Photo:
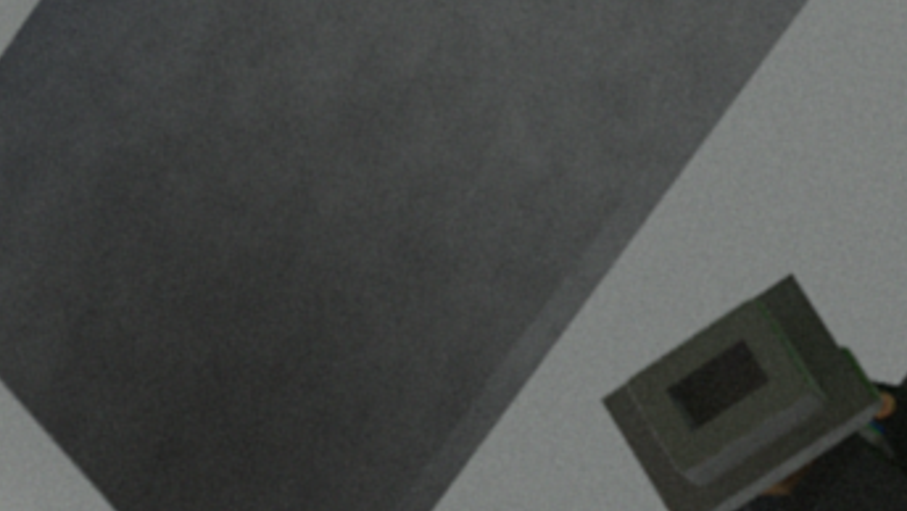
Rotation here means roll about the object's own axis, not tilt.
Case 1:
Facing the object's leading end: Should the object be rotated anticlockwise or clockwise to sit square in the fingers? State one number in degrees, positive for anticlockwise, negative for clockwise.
18.3
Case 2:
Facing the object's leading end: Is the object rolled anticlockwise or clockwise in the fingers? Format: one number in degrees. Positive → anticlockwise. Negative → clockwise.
-18.3
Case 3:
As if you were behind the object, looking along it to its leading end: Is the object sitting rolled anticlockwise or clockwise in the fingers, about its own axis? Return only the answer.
anticlockwise
